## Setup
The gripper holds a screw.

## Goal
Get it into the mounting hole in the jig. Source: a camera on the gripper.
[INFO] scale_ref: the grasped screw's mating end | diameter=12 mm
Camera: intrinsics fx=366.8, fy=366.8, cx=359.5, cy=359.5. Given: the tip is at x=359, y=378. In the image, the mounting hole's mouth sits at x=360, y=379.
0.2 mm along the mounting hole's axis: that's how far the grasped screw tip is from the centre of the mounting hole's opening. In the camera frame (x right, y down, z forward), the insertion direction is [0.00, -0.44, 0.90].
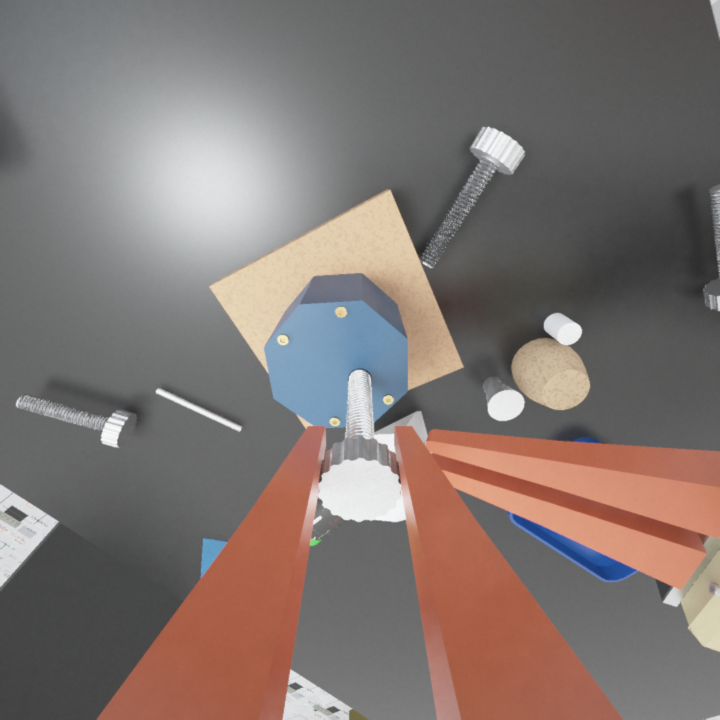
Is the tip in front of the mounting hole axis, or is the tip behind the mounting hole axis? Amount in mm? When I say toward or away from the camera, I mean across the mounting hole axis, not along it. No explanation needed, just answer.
0 mm
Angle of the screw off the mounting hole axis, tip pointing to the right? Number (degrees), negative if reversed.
0
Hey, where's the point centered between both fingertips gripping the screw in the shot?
x=360, y=434
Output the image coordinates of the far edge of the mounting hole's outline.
x=359, y=389
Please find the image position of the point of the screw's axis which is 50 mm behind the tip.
x=359, y=437
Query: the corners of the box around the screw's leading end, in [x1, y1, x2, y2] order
[349, 369, 370, 388]
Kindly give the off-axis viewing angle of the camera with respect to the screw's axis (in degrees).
29°
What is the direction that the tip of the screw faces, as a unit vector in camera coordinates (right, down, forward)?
[0.00, -0.44, 0.90]
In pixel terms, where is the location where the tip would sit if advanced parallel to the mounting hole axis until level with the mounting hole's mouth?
x=359, y=378
